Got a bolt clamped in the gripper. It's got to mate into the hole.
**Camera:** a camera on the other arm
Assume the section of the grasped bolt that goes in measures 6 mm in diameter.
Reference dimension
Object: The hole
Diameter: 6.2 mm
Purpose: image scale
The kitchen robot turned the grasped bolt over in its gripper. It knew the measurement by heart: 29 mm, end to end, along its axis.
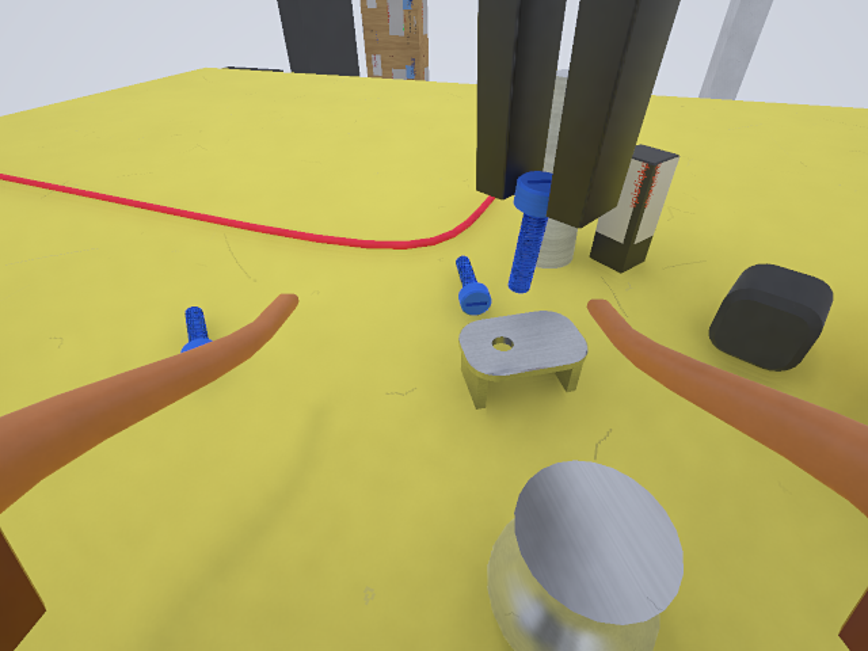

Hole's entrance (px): [502, 343]
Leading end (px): [518, 286]
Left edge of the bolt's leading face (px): [507, 285]
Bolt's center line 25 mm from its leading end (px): [539, 199]
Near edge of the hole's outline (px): [501, 351]
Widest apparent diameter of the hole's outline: 22 px
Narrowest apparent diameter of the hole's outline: 14 px
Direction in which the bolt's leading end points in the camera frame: [-0.05, 0.72, 0.69]
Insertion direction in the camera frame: [0.02, 0.77, 0.64]
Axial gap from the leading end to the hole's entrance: 17 mm
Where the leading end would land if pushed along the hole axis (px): [512, 336]
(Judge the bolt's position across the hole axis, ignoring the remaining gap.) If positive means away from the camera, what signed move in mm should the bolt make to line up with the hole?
-4 mm
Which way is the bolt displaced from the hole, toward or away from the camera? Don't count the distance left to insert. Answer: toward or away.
away
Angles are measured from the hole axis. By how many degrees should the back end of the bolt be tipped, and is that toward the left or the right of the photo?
5°, toward the left.
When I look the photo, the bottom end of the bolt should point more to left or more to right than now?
right
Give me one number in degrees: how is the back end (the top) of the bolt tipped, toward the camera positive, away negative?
+3°
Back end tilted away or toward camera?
toward
